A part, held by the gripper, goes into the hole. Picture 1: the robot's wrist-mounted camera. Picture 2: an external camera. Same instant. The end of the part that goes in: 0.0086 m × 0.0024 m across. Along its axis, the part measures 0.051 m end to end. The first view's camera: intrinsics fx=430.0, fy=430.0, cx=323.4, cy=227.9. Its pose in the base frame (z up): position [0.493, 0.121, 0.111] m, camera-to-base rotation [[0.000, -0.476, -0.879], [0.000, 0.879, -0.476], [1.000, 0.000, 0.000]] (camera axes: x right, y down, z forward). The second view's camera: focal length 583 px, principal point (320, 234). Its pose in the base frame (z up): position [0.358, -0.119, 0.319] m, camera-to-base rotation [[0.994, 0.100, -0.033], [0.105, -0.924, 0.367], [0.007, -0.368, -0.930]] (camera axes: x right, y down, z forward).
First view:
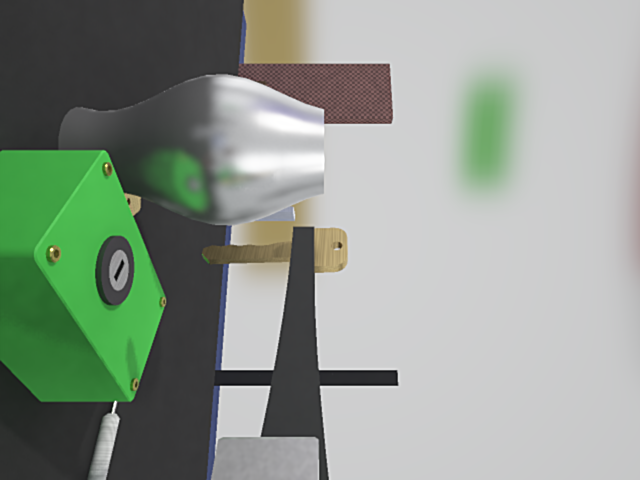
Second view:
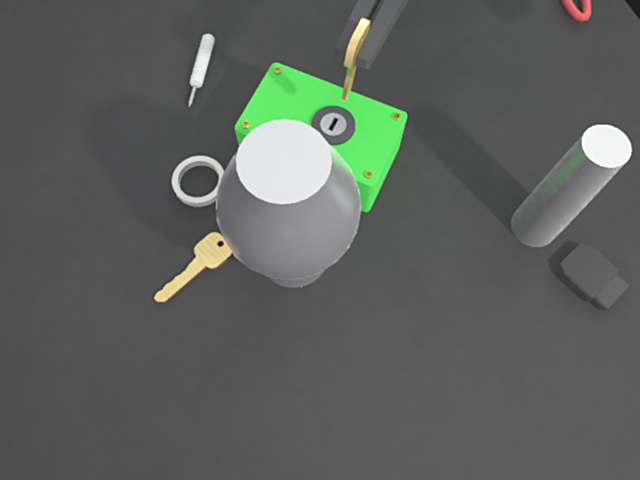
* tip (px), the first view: (203, 253)
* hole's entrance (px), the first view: (119, 270)
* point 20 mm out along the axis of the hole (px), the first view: (174, 270)
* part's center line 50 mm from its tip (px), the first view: (343, 248)
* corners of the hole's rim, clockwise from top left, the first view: (122, 258), (124, 263), (116, 282), (113, 277)
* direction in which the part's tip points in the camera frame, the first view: [-1.00, 0.03, 0.08]
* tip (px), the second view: (344, 99)
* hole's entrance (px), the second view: (333, 124)
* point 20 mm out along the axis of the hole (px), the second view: (334, 103)
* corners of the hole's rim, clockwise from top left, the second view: (334, 117), (338, 118), (332, 131), (327, 129)
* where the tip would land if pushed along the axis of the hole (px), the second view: (341, 131)
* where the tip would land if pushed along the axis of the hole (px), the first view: (115, 253)
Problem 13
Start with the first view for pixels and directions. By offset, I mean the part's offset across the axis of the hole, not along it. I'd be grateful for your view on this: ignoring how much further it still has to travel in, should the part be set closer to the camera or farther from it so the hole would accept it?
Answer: farther
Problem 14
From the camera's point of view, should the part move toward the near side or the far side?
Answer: Toward the far side.
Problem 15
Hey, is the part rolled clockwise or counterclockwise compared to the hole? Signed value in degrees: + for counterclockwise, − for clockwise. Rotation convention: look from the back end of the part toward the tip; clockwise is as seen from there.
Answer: 0
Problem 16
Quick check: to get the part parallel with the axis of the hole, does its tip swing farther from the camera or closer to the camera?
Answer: closer
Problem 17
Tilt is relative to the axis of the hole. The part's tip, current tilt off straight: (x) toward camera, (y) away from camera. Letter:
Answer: y
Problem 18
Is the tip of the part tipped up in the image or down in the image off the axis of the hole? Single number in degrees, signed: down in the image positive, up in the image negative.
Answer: 2
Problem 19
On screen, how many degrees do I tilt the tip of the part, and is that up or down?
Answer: 2°, up
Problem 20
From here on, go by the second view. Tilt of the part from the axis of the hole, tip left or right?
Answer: left
